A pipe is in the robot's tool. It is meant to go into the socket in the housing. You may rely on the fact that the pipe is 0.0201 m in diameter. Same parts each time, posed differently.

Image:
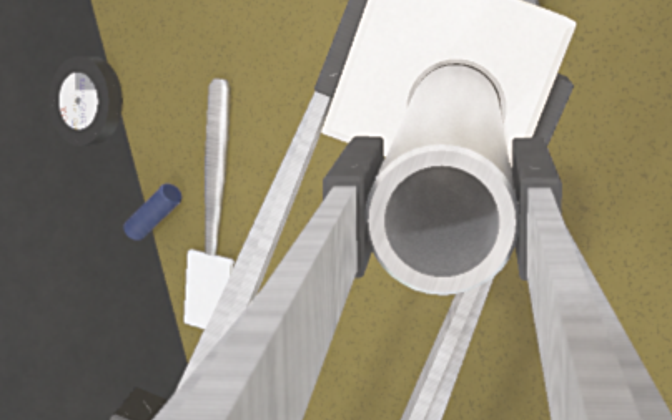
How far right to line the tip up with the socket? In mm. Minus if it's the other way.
0.3
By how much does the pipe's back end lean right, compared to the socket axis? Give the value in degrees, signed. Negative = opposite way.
0.1
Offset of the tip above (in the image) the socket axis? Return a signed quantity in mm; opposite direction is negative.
0.0
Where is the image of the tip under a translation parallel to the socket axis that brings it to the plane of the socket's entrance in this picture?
(455, 108)
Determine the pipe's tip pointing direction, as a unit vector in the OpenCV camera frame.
[0.04, -0.13, 0.99]
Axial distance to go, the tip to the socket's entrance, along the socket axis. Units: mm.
Can't tell exactly when looking along the axis: probably 0 to 11 mm. A look from the side would settle it.

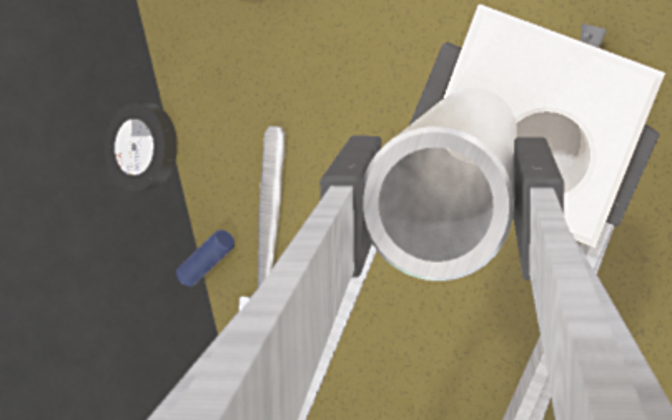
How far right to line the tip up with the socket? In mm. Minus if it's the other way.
17.2
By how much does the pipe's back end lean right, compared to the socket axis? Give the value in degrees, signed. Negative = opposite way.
-1.9
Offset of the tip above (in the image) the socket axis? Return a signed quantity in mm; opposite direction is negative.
6.4
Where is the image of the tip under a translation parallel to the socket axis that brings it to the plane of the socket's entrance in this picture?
(473, 127)
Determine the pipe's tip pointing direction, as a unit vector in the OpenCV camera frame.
[0.10, -0.04, 0.99]
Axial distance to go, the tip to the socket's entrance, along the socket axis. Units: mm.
Can't tell exactly when looking along the axis: probably 0 to 17 mm. A look from the side would settle it.

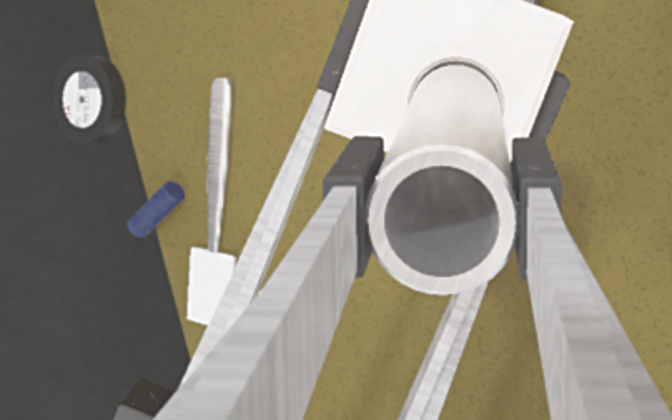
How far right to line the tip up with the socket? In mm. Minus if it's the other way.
0.0
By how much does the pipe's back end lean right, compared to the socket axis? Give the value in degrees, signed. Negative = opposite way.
0.0
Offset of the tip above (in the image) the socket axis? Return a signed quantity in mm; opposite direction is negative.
0.0
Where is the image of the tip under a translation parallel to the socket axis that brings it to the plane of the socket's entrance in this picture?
(456, 104)
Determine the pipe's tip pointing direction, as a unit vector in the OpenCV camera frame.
[0.04, -0.13, 0.99]
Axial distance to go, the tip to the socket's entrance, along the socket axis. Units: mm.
Can't tell exactly when looking along the axis: probably 0 to 16 mm. A look from the side would settle it.

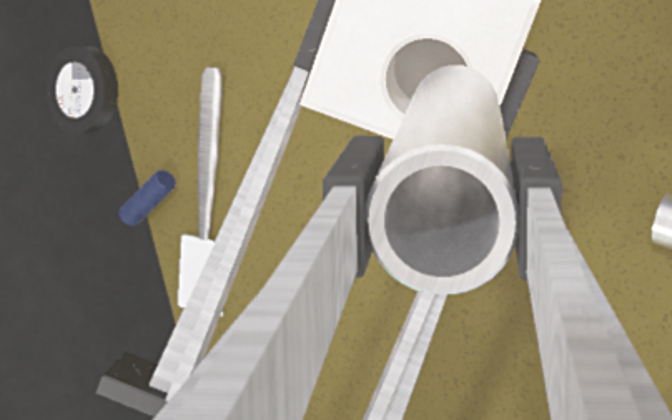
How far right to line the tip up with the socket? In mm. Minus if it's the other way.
-7.1
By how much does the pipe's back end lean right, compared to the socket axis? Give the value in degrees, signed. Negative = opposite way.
0.0
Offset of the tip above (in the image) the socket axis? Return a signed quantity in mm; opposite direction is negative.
-4.8
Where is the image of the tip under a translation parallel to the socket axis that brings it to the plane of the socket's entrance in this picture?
(456, 100)
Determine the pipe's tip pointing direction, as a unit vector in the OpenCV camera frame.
[0.04, -0.13, 0.99]
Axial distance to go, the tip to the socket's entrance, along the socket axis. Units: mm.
Can't tell exactly when looking along the axis: probably 2 to 22 mm. A look from the side would settle it.

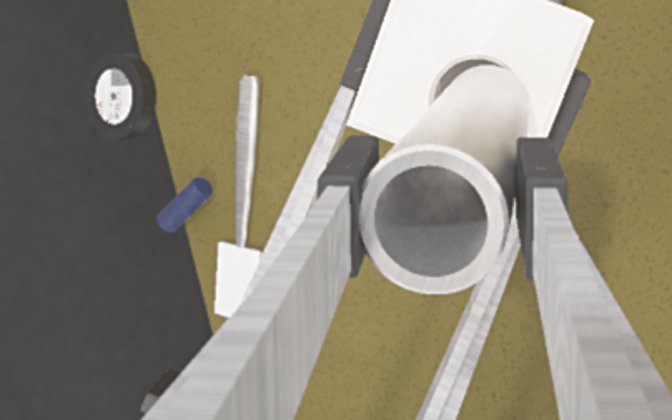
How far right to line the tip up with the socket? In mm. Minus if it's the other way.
-2.7
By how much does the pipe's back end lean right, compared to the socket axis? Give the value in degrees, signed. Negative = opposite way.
-4.1
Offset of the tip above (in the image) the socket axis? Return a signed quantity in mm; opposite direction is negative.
-0.2
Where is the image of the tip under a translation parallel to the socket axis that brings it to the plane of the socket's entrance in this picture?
(488, 103)
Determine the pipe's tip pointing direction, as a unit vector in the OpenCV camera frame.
[0.15, -0.13, 0.98]
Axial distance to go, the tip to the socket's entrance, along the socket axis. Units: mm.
Can't tell exactly when looking along the axis: probably 0 to 18 mm. A look from the side would settle it.

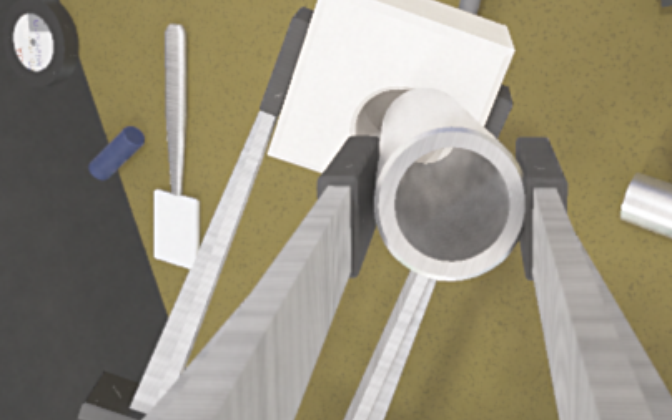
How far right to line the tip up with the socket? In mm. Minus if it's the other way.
-6.3
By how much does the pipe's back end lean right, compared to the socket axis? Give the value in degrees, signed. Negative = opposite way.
2.1
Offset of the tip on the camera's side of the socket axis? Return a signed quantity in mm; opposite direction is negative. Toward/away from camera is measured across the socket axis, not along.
2.7
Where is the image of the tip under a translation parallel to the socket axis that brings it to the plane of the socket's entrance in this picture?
(425, 124)
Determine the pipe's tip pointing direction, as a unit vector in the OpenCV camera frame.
[-0.06, -0.04, 1.00]
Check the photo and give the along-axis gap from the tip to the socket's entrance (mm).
4.5 mm

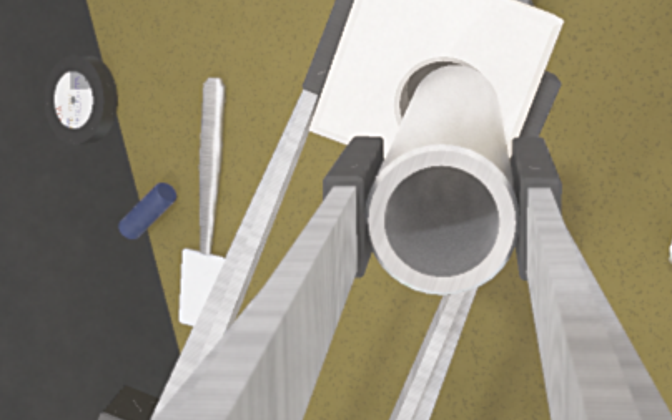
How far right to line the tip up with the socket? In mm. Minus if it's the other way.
-2.8
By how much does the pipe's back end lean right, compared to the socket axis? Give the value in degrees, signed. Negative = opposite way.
0.0
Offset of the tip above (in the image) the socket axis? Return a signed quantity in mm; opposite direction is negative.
-0.5
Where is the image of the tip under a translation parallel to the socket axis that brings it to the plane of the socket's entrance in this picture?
(455, 108)
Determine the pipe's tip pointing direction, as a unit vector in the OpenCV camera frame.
[0.04, -0.13, 0.99]
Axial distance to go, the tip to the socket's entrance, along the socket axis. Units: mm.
Can't tell exactly when looking along the axis: probably 0 to 11 mm. A look from the side would settle it.

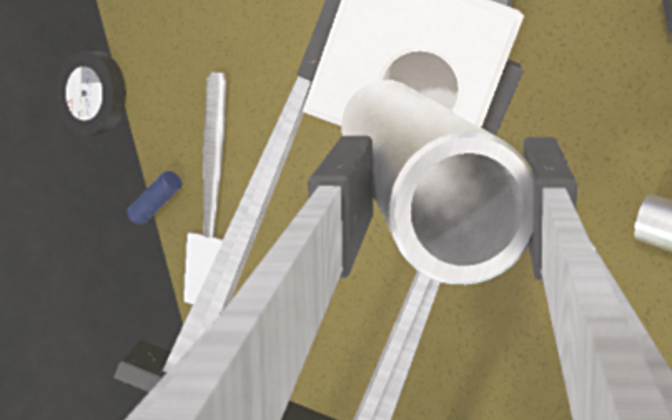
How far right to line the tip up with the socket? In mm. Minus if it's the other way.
5.9
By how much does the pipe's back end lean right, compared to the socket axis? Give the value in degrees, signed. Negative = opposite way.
13.5
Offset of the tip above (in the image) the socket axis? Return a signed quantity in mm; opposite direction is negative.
-3.2
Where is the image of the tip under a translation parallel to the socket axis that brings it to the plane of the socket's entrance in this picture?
(397, 101)
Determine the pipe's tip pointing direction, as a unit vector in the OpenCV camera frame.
[-0.19, -0.07, 0.98]
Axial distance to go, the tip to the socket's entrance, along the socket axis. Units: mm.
Can't tell exactly when looking along the axis: probably 20 to 42 mm. A look from the side would settle it.
